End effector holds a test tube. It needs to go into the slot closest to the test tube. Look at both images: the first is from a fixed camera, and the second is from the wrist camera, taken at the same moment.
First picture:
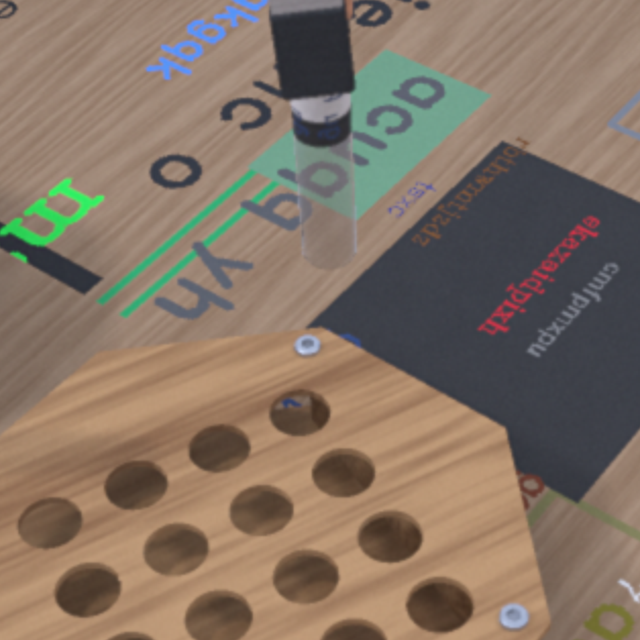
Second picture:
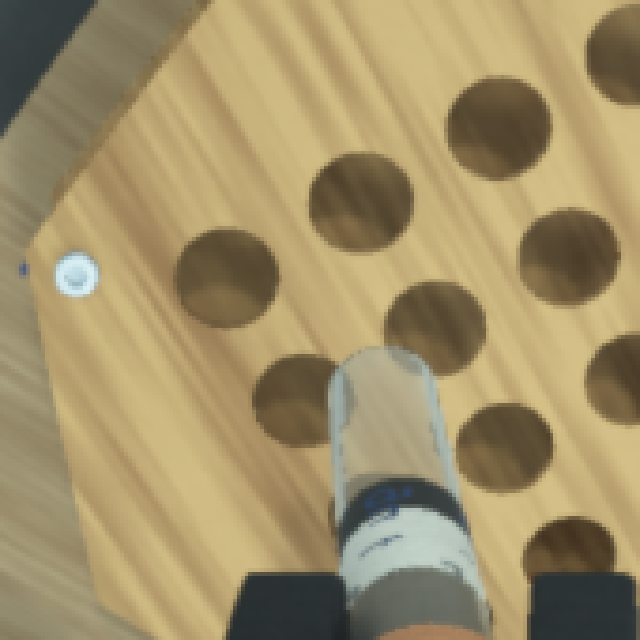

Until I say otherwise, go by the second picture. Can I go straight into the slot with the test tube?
Yes. It's lined up and straight, so push it straight in.

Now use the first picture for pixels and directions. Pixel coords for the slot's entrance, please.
[343, 472]

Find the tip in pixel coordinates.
[329, 252]

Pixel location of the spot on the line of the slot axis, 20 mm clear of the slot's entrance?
[340, 414]

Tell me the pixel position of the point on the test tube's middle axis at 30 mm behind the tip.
[322, 134]

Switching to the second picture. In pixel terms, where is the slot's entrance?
[361, 203]

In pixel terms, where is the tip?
[382, 393]

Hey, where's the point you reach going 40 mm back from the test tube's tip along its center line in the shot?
[410, 586]

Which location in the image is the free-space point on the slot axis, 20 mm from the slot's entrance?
[367, 247]

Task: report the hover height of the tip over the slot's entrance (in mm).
68 mm

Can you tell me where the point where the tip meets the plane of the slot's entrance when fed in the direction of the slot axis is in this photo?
[355, 204]

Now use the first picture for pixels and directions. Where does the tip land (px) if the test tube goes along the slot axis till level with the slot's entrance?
[342, 469]
